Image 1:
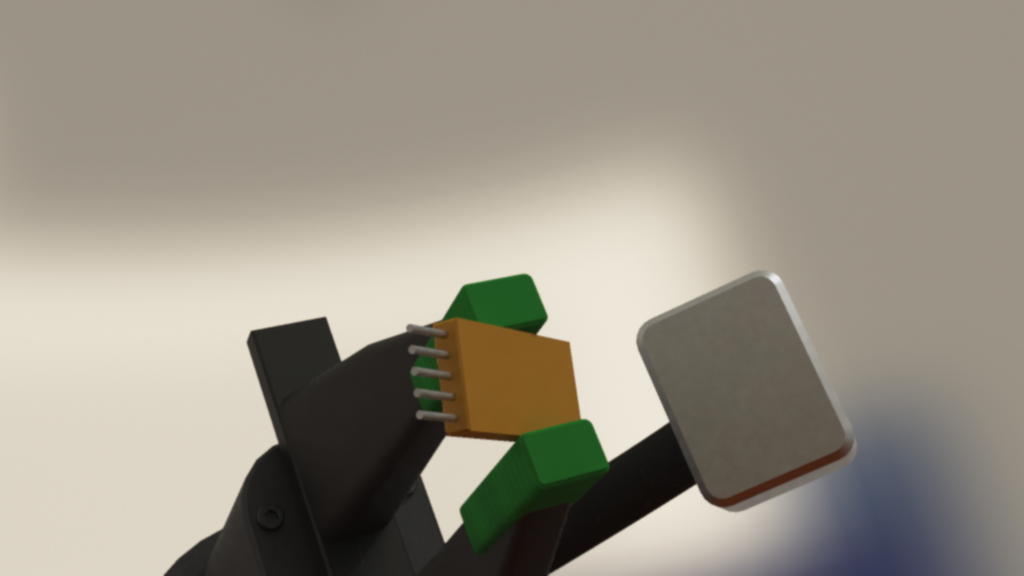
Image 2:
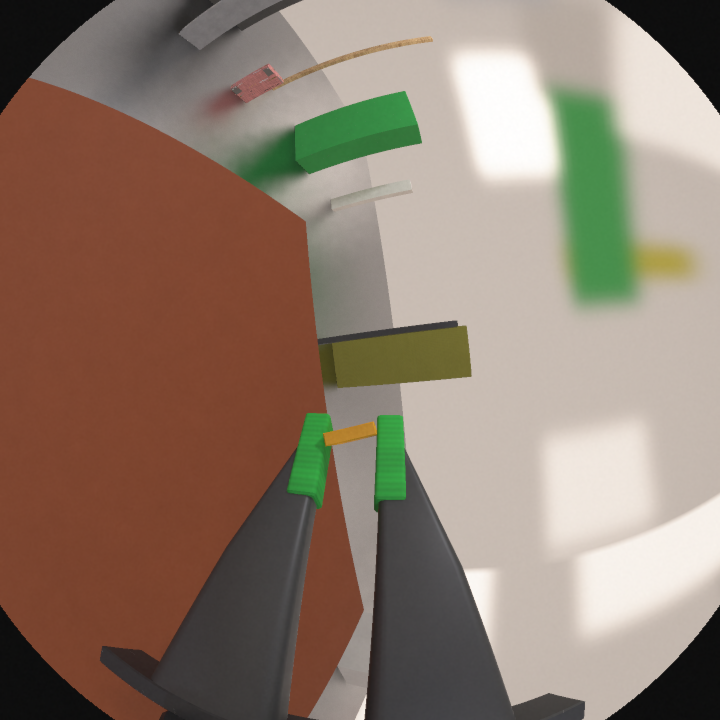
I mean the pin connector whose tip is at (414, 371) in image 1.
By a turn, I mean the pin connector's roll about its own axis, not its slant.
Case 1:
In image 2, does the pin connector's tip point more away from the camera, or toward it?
away
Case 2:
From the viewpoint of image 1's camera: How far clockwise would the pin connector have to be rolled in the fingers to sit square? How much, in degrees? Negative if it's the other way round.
-15
